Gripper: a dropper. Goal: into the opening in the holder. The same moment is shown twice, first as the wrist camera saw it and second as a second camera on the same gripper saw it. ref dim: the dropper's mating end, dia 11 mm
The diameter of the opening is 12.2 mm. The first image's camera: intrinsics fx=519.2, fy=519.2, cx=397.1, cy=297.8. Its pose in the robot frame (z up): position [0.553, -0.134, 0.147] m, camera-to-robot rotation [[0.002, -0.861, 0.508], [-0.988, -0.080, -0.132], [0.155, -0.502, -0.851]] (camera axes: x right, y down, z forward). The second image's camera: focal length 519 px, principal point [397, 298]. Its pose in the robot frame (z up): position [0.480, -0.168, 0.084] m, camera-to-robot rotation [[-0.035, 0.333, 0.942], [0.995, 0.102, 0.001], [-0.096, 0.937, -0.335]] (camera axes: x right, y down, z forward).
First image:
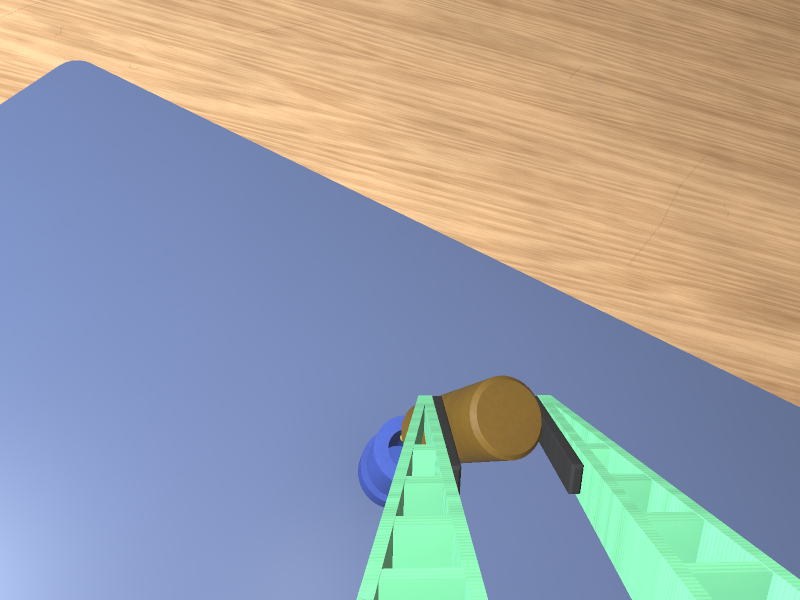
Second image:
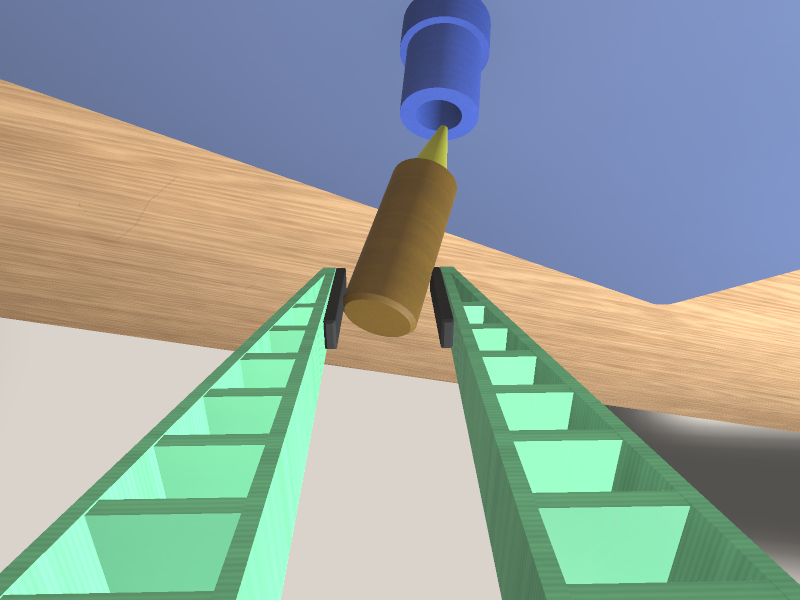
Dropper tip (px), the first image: [403, 437]
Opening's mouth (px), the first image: [408, 448]
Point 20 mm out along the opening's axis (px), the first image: [420, 429]
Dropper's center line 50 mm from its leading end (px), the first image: [483, 421]
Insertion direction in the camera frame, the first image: [-0.15, 0.50, 0.85]
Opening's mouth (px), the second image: [438, 116]
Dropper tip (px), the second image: [443, 128]
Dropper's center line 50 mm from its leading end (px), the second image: [391, 277]
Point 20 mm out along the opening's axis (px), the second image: [433, 181]
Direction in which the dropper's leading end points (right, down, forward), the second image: [0.27, -0.82, 0.50]
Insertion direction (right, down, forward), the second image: [0.10, -0.94, 0.34]
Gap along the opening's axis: 1.5 mm
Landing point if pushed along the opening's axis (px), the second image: [443, 123]
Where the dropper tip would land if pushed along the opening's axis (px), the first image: [402, 439]
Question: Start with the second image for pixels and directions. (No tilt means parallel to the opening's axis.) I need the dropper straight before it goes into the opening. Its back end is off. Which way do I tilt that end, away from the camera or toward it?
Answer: Away from the camera.
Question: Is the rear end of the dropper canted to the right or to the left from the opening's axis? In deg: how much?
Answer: Left, 10°
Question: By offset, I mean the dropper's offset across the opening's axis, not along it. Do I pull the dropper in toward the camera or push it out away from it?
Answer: Pull it in toward the camera, 3.0 mm.
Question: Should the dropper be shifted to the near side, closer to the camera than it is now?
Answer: Yes
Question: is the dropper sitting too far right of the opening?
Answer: yes
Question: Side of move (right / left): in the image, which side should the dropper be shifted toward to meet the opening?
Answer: Left
